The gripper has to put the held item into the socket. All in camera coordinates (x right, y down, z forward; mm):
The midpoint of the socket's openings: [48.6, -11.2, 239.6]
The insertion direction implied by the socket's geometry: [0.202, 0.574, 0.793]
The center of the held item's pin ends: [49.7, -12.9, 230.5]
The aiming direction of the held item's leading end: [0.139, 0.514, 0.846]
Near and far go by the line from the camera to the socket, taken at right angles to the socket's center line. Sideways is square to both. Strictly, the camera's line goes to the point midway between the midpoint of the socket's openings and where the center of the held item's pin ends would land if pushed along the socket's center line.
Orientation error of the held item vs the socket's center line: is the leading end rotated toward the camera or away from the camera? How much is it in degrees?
away, 4°
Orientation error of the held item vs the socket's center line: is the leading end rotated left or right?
left
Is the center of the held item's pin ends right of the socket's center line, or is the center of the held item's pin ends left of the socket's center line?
right
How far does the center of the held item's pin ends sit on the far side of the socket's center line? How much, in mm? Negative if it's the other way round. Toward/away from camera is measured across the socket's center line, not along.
-3.7
